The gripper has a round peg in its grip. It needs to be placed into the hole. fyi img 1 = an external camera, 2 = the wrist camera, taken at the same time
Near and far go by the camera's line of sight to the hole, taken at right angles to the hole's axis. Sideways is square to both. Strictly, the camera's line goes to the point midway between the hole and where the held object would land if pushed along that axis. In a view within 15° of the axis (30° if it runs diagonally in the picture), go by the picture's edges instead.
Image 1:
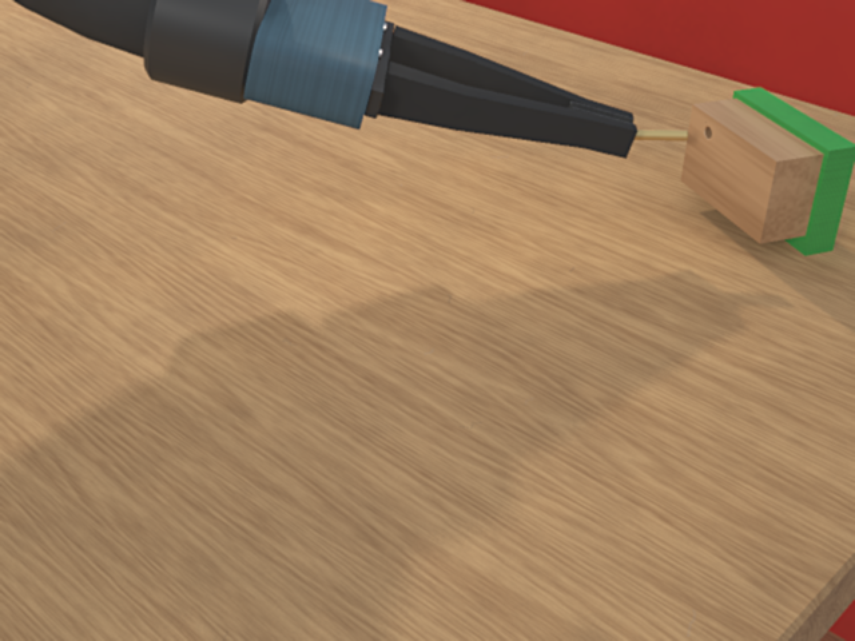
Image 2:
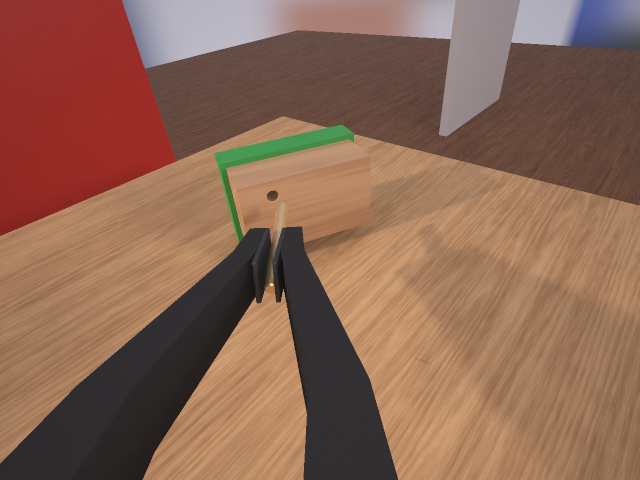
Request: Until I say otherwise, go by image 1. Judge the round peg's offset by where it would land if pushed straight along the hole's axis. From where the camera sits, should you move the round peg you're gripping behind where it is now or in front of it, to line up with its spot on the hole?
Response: Behind
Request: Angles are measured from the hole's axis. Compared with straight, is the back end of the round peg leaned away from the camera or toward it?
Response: Away from the camera
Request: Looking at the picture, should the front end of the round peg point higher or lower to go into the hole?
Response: higher
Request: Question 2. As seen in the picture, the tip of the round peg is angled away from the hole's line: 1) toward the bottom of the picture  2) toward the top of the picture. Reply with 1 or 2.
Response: 1
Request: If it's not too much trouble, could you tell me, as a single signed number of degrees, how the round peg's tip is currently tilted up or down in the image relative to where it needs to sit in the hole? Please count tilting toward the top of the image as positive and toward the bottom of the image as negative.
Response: -9°
